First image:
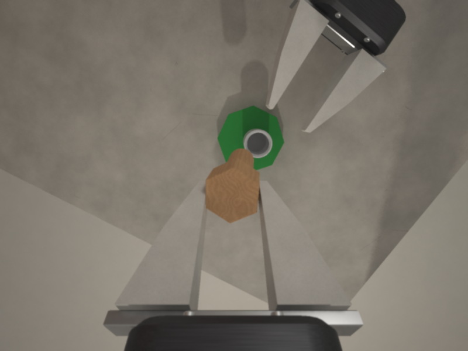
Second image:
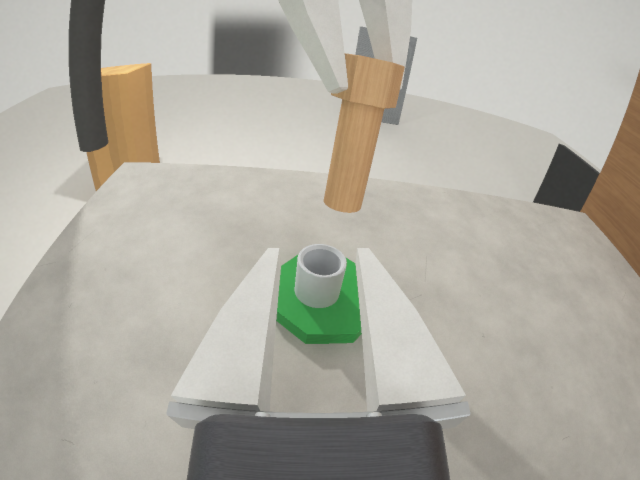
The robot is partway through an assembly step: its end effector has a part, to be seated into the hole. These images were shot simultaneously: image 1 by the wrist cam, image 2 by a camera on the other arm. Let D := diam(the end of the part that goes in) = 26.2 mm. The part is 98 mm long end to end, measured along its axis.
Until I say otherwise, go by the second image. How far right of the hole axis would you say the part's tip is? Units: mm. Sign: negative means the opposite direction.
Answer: +6.5
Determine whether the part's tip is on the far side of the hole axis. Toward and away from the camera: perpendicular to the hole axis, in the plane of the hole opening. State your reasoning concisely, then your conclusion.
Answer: Leading end at x=342, y=203, hole at x=322, y=259
Gap along the axis ≈ 31.9 mm
Pushed straight in, it lands at x=335, y=239
Its miss has a component of 21.8 px away from the camera
Scale that way ≈ 0.9 px/mm
Offset = 21.8 / 0.9 = 24.2 mm
Answer: yes
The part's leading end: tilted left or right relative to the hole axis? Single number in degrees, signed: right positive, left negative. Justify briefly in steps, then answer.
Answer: Leading end at x=342, y=203
50 mm back along its center line: x=357, y=132
If it were straight, that would be at x=355, y=134
The difference has a component of 1.9 px right
At about 1.63 px/mm, that's 1.9 / 1.63 = 1.2 mm
Its rear end leans asin(1.2 / 50) = 1° that way, so its leading end points left
Answer: -1
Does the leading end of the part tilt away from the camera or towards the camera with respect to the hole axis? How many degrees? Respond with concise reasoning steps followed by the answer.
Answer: If it were straight, the part would be seen about 59° from end-on
It's seen about 65° from end-on
Its rear end leans 65 - 59 = 6° away from the camera, so its leading end points towards the camera
Answer: 6° towards
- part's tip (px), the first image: x=241, y=160
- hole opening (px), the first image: x=258, y=143
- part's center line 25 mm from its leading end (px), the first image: x=239, y=166
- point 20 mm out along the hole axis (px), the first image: x=259, y=145
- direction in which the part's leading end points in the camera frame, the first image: [0.10, -0.30, 0.95]
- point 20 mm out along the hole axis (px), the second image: x=326, y=236
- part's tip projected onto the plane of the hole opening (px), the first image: x=240, y=156
